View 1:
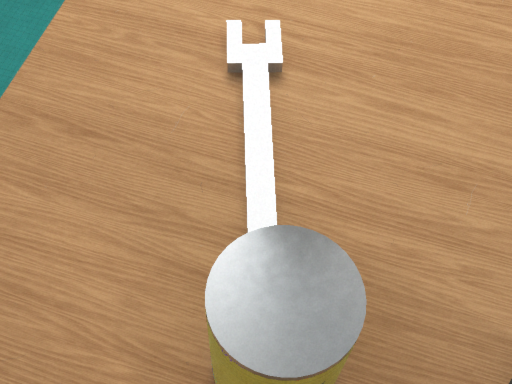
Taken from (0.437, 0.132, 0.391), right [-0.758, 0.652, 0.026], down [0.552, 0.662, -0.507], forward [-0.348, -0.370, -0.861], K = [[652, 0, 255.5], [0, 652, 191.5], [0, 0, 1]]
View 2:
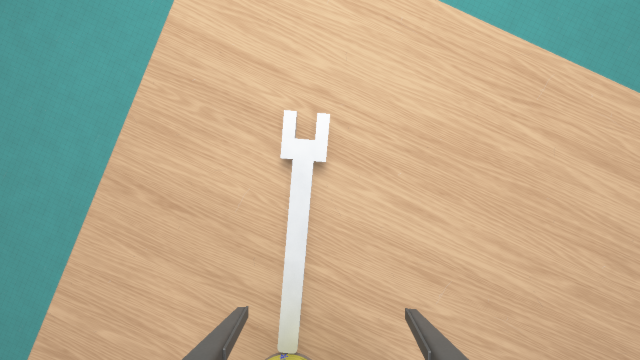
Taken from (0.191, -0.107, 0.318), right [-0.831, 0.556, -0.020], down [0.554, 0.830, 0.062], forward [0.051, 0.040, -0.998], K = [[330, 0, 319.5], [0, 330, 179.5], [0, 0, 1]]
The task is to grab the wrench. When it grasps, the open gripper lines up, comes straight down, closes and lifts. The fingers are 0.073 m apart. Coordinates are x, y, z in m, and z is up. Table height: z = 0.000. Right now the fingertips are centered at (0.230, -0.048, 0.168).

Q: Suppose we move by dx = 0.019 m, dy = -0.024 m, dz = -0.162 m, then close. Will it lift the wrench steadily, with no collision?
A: Yes.

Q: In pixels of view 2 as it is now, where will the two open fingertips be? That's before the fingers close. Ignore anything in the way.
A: (258, 224) and (334, 224)

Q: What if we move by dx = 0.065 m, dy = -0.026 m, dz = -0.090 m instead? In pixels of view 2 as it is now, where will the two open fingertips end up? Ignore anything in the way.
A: (186, 273) and (283, 274)

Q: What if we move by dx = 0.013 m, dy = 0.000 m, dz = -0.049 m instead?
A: (249, 286) and (367, 287)

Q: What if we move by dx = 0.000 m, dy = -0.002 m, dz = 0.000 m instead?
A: (245, 308) and (401, 309)

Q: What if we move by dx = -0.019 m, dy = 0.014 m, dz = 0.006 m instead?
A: (297, 320) and (460, 322)
